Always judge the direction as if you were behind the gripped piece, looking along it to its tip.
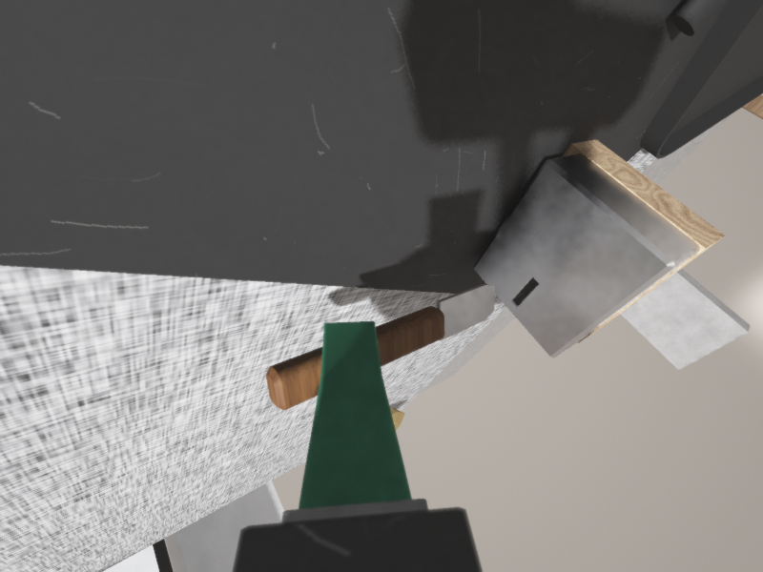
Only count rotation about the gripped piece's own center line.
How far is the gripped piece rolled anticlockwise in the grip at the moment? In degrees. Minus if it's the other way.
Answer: 15
